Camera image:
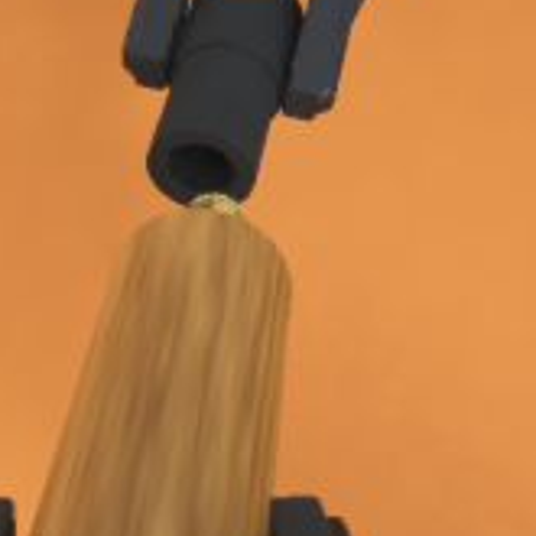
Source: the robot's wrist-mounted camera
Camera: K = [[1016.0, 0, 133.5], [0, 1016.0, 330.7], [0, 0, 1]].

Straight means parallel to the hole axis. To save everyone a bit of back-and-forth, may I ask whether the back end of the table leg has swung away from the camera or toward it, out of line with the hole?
Toward
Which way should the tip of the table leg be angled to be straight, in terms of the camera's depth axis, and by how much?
Toward the camera, 18.6°
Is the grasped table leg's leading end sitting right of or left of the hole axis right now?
Right
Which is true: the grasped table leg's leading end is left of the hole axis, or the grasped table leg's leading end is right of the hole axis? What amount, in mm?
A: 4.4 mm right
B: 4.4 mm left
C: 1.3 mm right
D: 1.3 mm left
A
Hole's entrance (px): (199, 173)
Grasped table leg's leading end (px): (214, 220)
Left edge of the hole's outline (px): (168, 164)
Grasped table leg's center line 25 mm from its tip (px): (197, 307)
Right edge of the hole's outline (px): (231, 181)
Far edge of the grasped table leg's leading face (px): (207, 245)
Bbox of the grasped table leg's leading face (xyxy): [184, 193, 245, 246]
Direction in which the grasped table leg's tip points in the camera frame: [0.16, -0.57, 0.81]
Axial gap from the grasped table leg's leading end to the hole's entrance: 9.6 mm
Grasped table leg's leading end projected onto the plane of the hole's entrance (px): (226, 178)
